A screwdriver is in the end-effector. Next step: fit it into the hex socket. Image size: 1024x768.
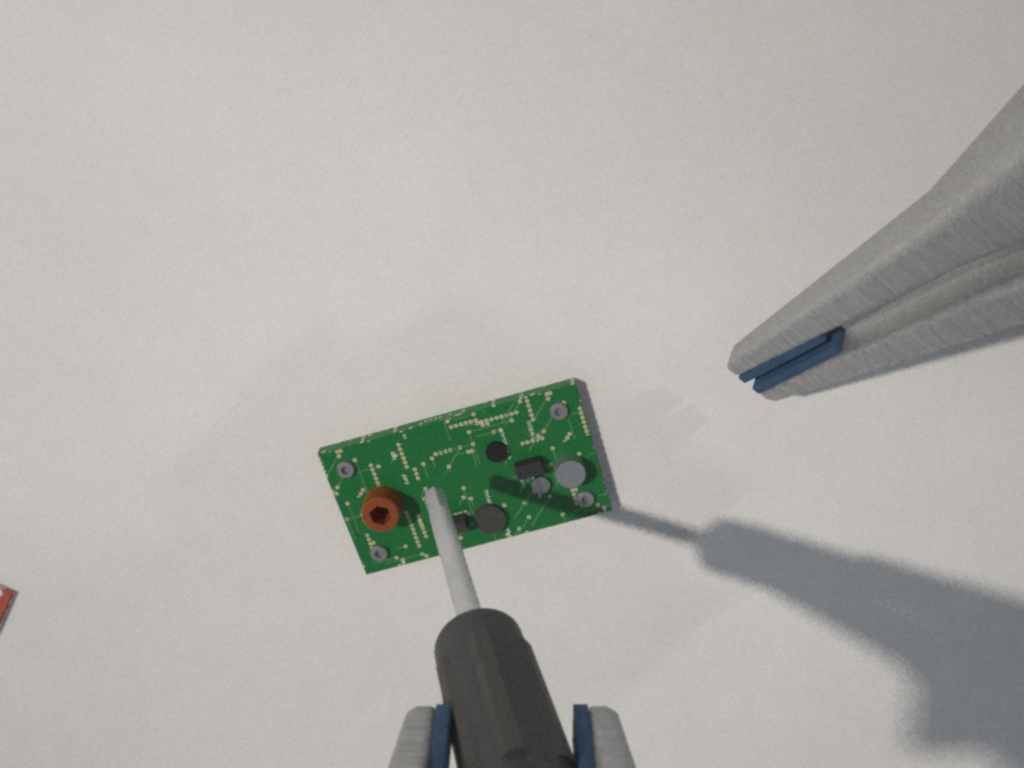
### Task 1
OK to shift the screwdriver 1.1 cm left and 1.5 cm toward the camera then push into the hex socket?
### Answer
No. That move goes the wrong way. Tilt the screwdriver's back end 11 degrees left and 4 degrees away from the camera, pivoting on its leading end. Twist it 17 degrees counterclockwise, as seen from its back end. Shift the screwdriver 1.1 cm left and 1.5 cm away from the camera. Then guide it straight in.

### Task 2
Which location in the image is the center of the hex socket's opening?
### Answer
(380, 515)

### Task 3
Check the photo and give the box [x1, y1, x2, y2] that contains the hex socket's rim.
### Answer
[369, 506, 391, 524]

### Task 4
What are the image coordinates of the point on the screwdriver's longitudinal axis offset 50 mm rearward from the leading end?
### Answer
(470, 619)

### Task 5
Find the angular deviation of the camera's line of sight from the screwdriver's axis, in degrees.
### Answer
27 degrees

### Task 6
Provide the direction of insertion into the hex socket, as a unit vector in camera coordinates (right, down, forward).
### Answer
[0.00, -0.36, 0.93]

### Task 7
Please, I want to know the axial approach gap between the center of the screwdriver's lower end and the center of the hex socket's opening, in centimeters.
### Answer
1.2 cm

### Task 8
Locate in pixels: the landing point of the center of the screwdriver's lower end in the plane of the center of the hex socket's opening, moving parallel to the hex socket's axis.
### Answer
(437, 470)
